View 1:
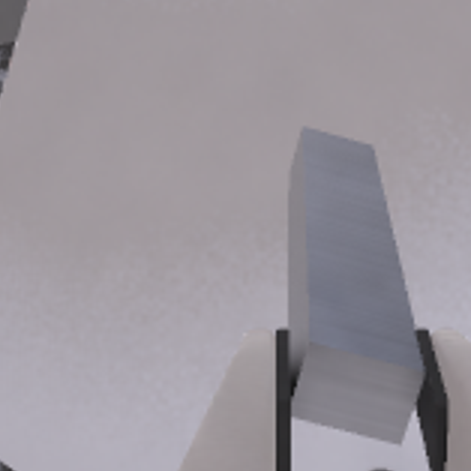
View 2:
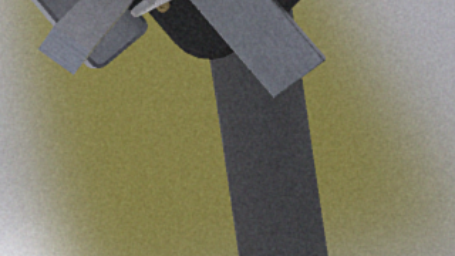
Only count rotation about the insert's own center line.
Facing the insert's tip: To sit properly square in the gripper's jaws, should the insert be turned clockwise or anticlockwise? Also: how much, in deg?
Clockwise, 15.4 deg
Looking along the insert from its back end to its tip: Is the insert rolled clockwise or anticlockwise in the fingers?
Clockwise
